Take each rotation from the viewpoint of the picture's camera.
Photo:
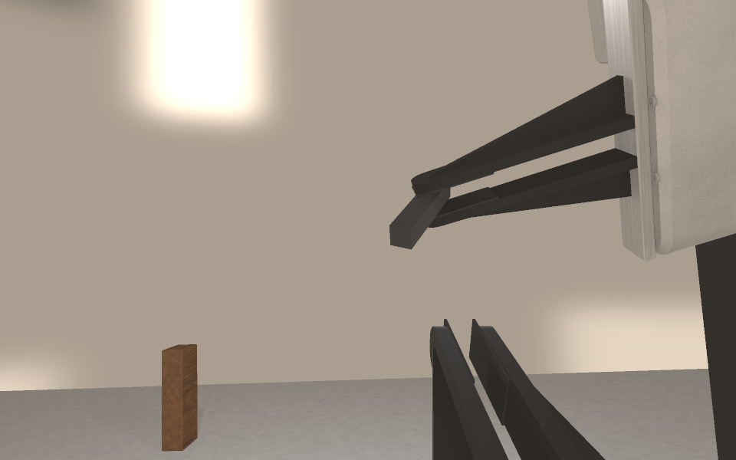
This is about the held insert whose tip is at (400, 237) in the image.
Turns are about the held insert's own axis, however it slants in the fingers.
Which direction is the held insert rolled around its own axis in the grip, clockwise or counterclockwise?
clockwise
